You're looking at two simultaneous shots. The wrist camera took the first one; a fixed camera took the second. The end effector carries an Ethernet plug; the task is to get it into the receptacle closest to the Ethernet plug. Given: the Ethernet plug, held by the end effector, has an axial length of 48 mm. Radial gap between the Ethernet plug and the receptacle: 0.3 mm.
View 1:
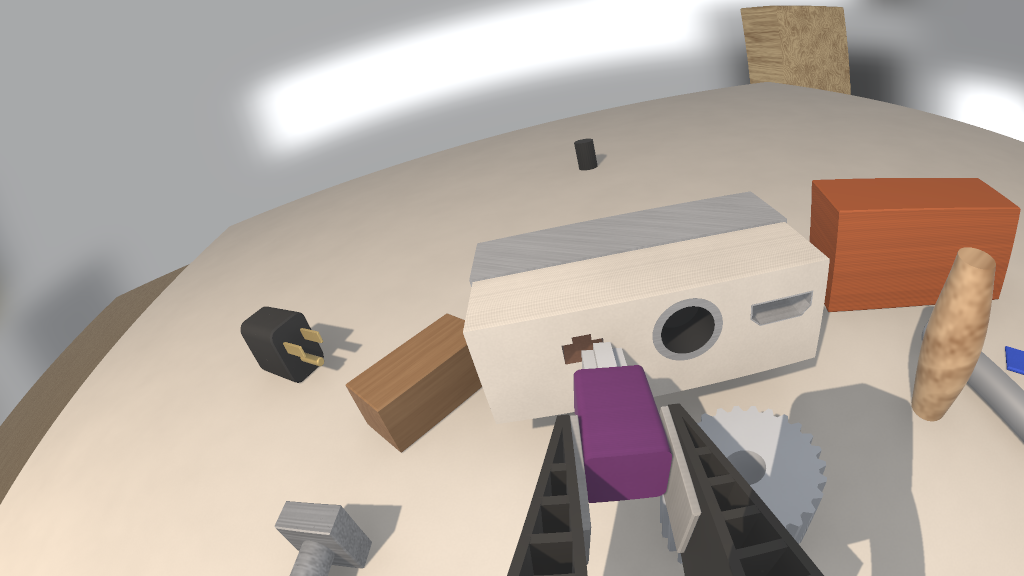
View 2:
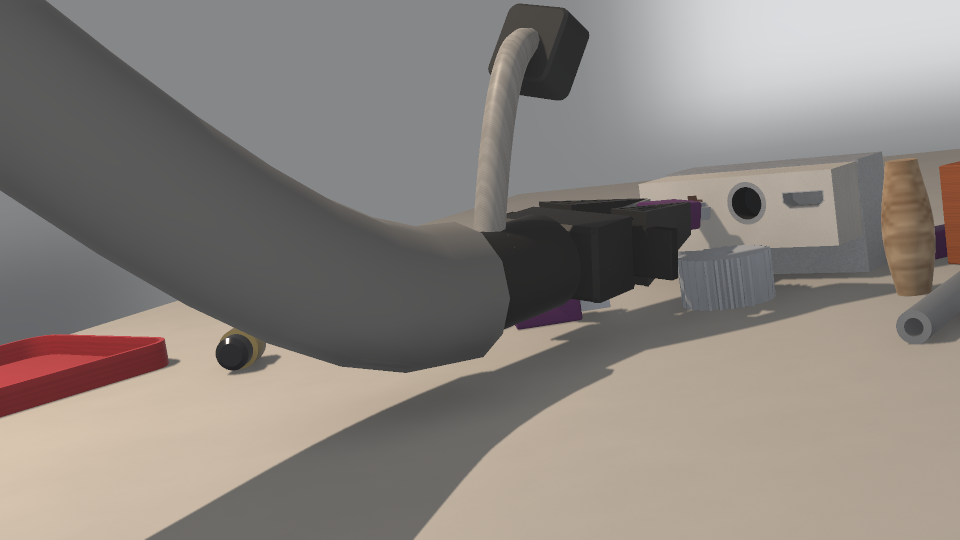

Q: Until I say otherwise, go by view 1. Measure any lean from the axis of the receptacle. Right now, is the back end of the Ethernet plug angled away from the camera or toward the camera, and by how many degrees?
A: Toward the camera, 6 degrees
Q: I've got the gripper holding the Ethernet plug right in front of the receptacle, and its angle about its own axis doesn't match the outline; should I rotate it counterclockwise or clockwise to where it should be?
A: Rotate it 8° counterclockwise.
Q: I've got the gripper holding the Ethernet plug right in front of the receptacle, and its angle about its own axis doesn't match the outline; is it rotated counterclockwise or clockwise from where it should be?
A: It's rotated 8° clockwise from where it should be.
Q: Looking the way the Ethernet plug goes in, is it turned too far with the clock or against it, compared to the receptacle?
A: With it
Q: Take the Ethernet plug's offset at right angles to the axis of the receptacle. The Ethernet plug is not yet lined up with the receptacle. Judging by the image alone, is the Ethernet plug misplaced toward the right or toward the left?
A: Toward the right
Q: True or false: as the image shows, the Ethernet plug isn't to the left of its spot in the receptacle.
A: True
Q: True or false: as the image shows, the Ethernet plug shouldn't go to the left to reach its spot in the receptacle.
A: False
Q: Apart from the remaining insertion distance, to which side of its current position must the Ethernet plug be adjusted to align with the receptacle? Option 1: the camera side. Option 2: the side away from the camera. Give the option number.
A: 1
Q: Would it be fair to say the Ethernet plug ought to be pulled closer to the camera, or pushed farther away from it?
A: pulled
